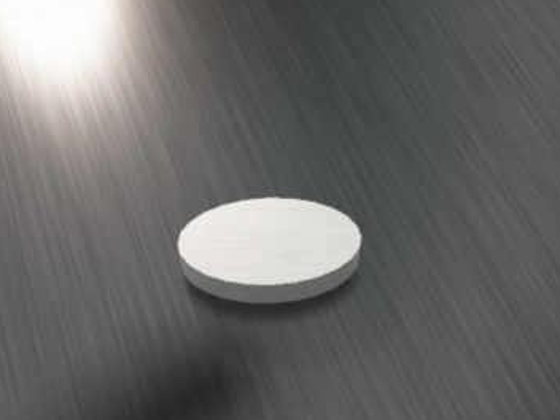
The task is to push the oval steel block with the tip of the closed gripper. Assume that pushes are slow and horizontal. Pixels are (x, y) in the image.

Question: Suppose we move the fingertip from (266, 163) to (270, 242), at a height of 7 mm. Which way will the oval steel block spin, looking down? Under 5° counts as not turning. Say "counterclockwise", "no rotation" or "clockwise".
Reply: no rotation
